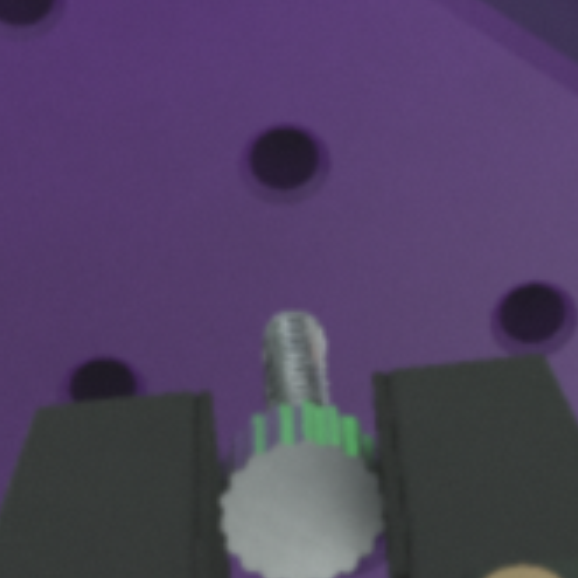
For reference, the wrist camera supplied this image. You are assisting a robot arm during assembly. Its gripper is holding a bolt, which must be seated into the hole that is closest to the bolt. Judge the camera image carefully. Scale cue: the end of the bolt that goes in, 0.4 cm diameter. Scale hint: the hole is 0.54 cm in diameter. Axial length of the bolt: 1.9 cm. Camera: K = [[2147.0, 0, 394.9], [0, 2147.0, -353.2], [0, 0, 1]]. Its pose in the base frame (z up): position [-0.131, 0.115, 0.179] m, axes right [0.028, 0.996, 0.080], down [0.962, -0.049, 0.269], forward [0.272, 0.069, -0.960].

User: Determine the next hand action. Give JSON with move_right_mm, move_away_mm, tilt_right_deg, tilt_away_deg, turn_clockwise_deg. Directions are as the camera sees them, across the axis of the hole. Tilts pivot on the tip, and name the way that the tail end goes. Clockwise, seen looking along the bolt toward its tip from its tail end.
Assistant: {"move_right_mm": 0.1, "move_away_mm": 0.9, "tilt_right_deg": 0, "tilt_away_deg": 2, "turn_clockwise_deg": 0}
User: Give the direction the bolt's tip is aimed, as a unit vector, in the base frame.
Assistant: [0.04, 0.00, -1.00]
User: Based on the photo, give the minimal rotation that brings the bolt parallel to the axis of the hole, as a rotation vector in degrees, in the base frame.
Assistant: [0, 2, 0]
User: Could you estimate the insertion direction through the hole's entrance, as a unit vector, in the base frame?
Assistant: [0.00, 0.00, -1.00]
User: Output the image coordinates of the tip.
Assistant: (292, 336)
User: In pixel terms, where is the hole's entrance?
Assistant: (284, 164)
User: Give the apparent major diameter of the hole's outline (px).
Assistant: 70 px
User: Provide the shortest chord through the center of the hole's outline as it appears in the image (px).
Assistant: 62 px
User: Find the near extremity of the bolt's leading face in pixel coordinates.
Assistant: (291, 309)
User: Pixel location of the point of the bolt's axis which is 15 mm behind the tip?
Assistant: (300, 475)
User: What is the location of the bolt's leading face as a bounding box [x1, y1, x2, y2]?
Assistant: [262, 308, 323, 363]
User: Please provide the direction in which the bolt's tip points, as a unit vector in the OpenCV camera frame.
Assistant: [-0.08, -0.24, 0.97]
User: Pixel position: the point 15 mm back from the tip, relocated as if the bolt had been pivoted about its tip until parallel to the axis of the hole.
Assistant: (301, 482)
